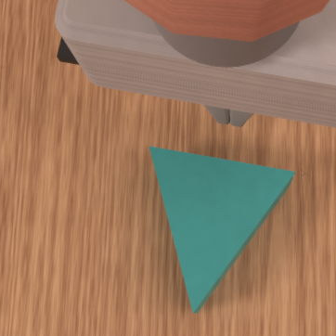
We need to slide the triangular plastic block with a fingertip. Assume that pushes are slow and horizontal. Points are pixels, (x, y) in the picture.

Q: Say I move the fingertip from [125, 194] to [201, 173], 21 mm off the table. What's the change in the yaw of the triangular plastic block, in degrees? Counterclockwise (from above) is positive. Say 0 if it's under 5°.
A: -36
